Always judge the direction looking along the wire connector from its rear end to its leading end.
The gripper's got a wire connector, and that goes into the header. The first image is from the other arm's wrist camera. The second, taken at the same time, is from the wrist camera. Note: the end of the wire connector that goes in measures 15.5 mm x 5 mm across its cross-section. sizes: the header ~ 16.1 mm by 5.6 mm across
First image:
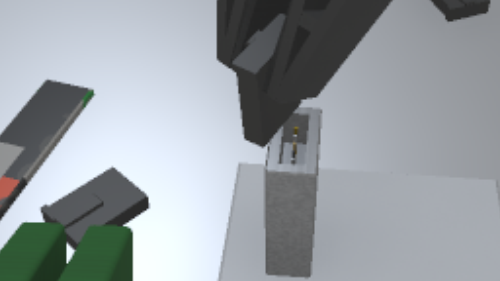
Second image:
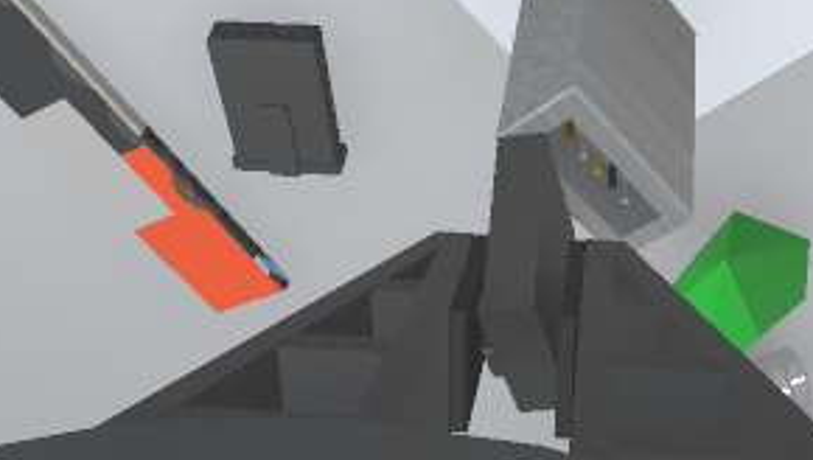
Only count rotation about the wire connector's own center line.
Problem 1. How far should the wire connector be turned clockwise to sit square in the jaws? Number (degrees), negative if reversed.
13
